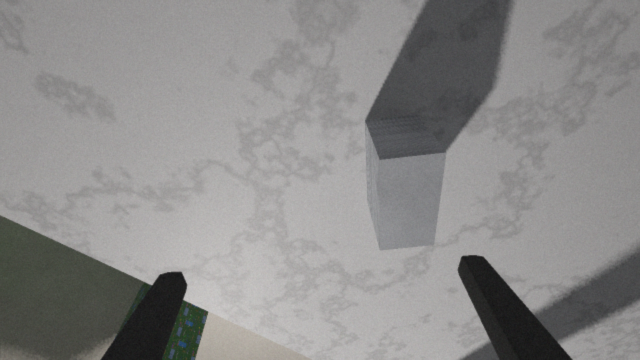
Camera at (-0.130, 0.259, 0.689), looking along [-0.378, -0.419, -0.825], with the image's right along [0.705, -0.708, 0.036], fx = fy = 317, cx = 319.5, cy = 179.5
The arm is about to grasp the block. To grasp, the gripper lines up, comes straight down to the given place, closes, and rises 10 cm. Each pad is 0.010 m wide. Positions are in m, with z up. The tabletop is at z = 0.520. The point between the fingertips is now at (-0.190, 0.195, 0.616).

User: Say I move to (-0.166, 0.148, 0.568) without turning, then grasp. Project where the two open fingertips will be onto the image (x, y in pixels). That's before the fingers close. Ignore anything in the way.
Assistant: (322, 218) and (510, 207)

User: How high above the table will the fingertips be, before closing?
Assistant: 0.048 m

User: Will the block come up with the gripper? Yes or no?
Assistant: No

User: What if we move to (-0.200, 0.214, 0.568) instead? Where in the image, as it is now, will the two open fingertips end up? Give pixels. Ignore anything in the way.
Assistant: (168, 183) and (376, 172)

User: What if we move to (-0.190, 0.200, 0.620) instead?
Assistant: (165, 281) and (455, 265)
